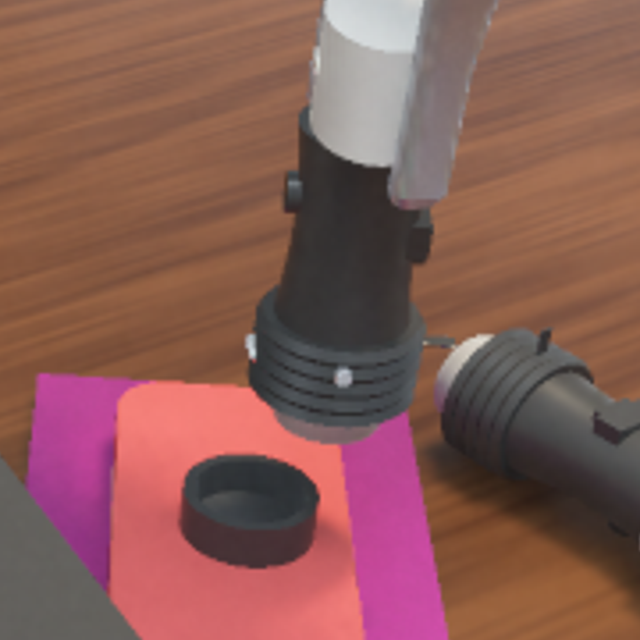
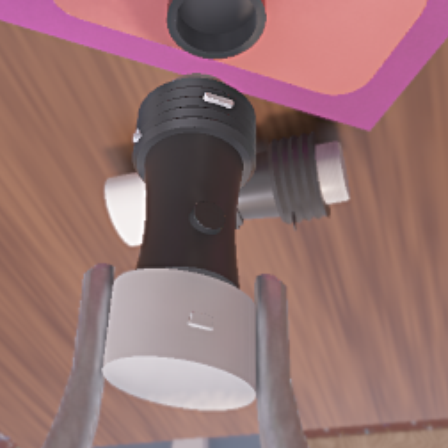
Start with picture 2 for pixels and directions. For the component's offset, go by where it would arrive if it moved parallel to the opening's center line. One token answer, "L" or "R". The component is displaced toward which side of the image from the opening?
L
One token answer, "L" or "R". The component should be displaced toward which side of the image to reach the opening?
R
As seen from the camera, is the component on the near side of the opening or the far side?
far
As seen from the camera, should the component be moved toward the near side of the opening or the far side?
near
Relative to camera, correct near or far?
Near
